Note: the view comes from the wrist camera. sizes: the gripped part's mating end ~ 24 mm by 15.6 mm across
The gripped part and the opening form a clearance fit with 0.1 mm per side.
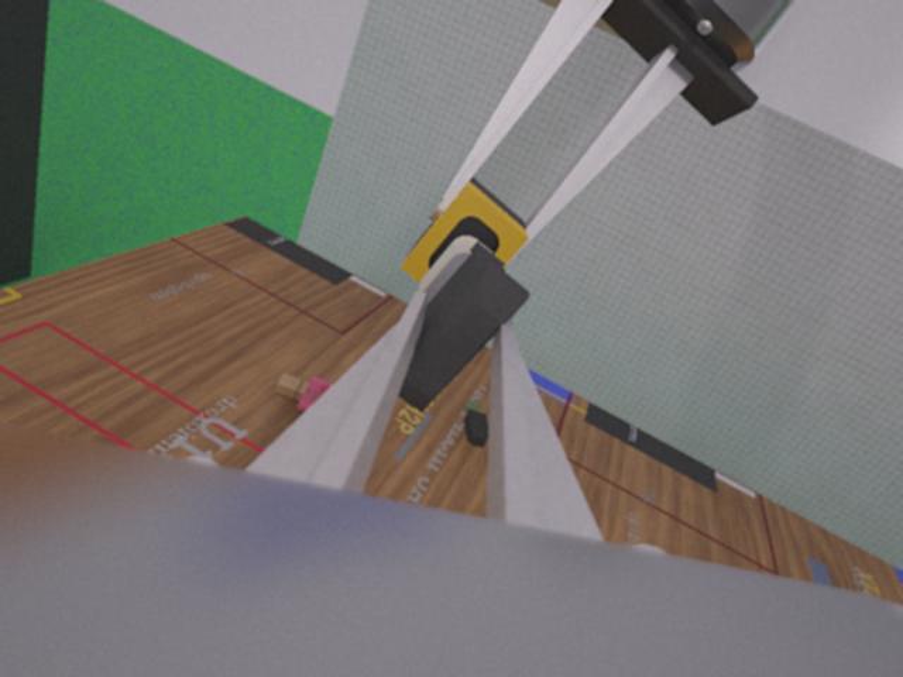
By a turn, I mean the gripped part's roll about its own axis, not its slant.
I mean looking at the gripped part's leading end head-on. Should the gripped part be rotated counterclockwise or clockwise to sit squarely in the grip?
clockwise
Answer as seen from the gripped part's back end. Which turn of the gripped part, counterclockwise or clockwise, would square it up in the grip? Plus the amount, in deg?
29° counterclockwise
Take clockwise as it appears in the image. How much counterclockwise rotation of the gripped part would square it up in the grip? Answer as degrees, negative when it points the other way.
29
